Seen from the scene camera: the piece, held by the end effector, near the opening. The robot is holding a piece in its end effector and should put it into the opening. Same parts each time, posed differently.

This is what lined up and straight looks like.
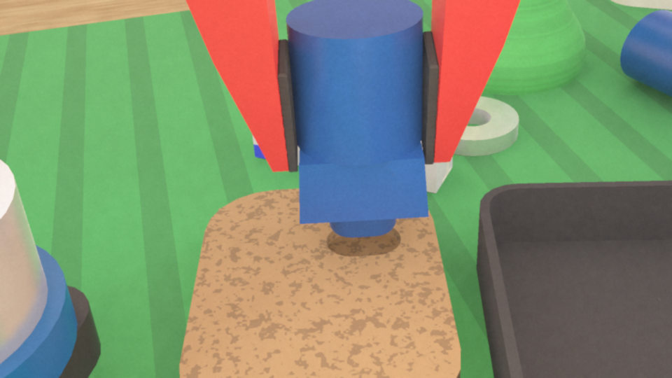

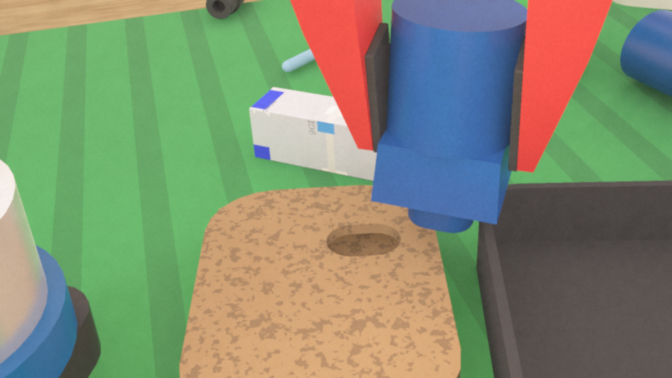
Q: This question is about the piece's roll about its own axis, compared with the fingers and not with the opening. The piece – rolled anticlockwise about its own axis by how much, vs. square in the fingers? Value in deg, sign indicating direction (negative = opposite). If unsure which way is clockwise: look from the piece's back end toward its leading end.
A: 0
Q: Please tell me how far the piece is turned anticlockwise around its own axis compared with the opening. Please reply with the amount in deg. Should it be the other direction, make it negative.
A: -20
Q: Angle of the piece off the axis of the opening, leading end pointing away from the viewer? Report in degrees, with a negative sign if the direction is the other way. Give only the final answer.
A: 0
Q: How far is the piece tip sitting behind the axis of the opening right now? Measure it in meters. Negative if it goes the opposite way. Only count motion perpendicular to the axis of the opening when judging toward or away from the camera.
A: 0.0027
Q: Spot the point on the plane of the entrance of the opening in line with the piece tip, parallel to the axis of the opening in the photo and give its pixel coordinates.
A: (439, 233)
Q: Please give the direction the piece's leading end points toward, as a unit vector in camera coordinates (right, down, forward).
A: [-0.01, 0.84, 0.54]

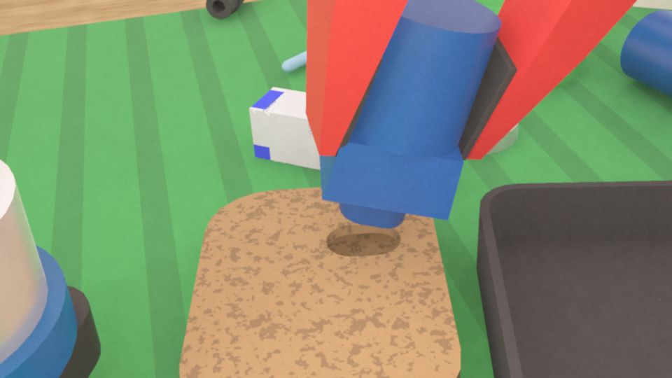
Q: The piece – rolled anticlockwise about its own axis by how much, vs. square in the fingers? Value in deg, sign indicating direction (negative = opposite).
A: -15
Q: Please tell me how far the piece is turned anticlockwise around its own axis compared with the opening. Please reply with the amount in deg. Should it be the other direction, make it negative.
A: 2
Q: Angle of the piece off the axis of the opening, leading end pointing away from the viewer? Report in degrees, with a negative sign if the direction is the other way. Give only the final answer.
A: 0
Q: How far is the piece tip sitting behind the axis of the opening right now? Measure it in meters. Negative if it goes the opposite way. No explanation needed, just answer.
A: -0.0006
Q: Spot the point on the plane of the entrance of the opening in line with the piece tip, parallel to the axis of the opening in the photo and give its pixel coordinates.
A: (371, 240)
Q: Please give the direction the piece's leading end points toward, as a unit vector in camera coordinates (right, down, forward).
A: [-0.23, 0.82, 0.53]

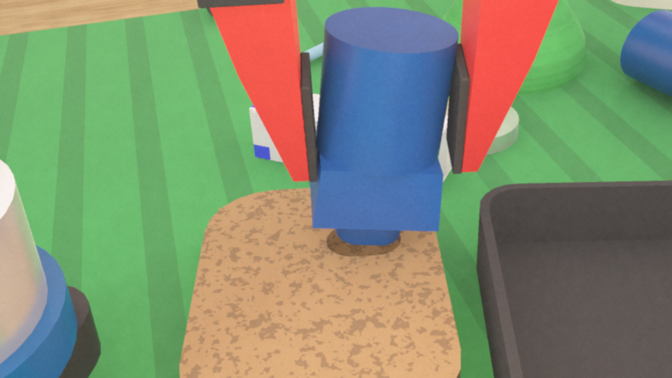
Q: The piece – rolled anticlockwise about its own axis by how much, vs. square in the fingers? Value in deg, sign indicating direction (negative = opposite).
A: 2
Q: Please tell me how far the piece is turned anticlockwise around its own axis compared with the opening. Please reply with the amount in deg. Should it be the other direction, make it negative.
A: 2
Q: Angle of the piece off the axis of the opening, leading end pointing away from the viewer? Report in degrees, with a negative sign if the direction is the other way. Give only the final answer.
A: 0
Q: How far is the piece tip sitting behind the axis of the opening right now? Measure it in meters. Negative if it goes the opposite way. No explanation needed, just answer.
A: 0.0014
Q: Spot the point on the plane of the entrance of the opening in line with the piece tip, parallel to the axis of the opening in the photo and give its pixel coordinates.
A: (367, 236)
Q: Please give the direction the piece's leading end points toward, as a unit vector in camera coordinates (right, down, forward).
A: [-0.08, 0.84, 0.54]

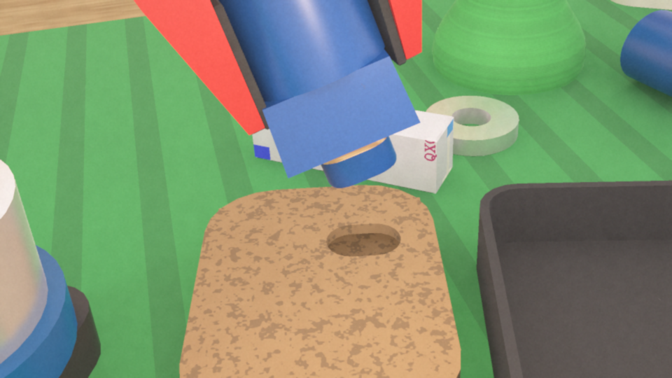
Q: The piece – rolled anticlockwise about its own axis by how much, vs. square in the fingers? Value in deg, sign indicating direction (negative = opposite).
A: -10
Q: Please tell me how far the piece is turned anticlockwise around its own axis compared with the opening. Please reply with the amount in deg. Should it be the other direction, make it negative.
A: 7
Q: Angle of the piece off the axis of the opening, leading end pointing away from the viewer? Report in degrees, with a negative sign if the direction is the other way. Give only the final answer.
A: -10
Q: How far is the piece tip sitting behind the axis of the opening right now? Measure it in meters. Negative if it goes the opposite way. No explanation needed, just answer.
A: -0.0101
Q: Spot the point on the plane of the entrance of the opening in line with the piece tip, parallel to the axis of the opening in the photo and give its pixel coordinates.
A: (367, 262)
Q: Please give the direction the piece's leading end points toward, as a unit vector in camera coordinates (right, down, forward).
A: [0.37, 0.85, 0.36]

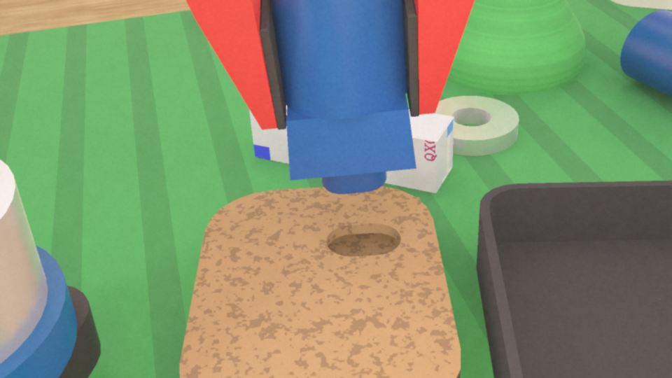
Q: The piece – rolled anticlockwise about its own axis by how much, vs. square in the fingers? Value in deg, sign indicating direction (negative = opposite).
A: 0
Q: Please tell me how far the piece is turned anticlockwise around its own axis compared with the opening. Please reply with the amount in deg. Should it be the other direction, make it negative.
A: 0
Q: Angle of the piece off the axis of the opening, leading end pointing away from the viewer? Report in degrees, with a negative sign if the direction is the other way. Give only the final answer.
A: 0
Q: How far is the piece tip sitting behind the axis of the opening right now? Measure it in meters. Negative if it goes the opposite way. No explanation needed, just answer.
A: 0.0095
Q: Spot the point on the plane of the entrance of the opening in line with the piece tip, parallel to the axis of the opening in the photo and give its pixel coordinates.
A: (356, 219)
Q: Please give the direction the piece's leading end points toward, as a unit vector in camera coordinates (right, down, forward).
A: [0.09, 0.84, 0.54]

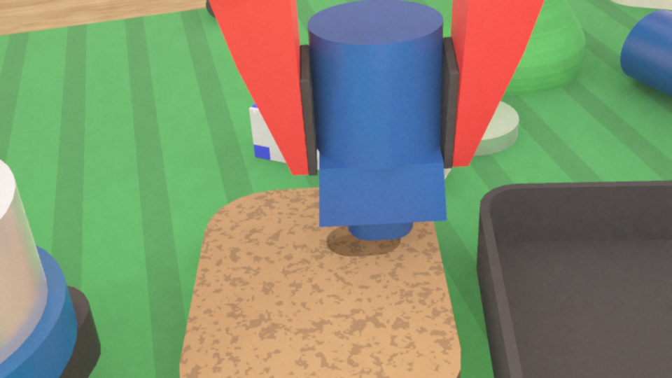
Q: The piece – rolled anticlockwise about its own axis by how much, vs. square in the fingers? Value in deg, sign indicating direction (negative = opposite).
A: 0
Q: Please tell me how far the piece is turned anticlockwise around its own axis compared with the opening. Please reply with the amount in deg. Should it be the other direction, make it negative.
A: 0
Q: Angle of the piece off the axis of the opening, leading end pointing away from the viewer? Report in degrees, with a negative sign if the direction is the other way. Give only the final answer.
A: 0
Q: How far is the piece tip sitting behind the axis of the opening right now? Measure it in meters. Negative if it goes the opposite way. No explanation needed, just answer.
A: 0.0012
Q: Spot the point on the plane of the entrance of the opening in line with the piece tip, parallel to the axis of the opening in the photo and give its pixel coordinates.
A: (380, 236)
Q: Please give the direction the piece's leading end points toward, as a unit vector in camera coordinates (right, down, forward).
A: [0.05, 0.84, 0.54]

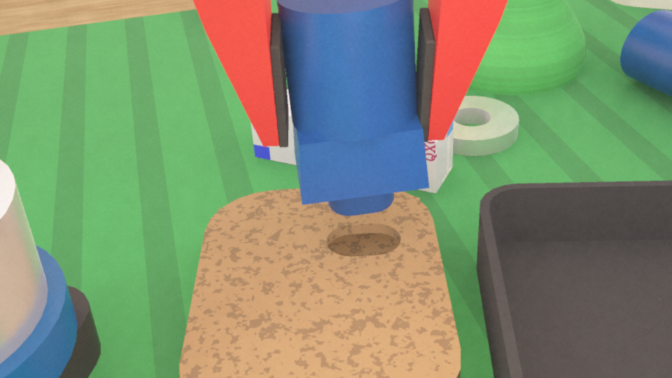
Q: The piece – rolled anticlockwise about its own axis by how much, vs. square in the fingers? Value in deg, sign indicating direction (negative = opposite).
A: 5
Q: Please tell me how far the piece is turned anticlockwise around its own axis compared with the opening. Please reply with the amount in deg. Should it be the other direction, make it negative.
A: 5
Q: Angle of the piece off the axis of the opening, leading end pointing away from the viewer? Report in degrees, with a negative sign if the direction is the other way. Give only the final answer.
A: 0
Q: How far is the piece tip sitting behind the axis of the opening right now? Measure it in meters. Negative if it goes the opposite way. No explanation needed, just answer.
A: 0.0036
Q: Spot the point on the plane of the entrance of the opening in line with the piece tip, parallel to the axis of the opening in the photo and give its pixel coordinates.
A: (362, 231)
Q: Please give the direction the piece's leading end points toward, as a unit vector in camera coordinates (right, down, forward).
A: [0.08, 0.83, 0.55]
